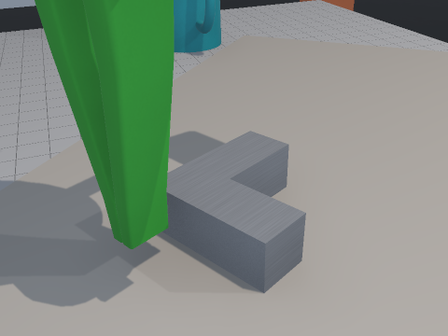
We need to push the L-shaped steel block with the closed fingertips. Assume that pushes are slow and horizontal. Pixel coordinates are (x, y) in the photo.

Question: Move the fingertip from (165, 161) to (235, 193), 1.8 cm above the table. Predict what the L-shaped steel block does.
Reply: It slides along with almost no turn.
